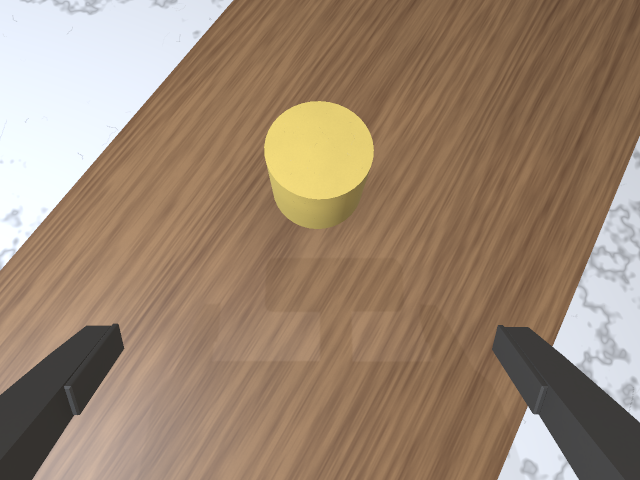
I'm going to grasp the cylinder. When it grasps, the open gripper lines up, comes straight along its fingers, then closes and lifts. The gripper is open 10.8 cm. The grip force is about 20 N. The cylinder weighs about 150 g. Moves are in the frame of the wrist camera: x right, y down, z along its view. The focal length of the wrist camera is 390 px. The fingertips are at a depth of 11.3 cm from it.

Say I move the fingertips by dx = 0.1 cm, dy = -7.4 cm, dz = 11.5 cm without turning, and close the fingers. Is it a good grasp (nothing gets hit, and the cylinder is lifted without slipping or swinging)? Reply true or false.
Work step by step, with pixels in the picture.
Open fingertips: [224, 160] and [409, 163]
Their height above the table: 4.7 cm
Way in: clear.
The fingers overlap it by 1.2 cm from their tips.
Width at the pads: 6.1 cm
Once gripped, the pads press on it about 5° from head-on.
Weight: about 150 g
Center of mass: [318, 169]
The pads can hold that.
Answer: true

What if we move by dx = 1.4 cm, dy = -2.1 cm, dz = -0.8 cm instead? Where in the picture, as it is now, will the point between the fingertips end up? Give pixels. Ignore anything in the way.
[359, 264]

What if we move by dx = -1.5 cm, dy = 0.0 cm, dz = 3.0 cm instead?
[272, 316]

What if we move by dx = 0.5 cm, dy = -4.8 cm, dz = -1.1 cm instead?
[328, 163]

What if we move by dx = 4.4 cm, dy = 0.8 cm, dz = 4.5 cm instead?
[422, 328]
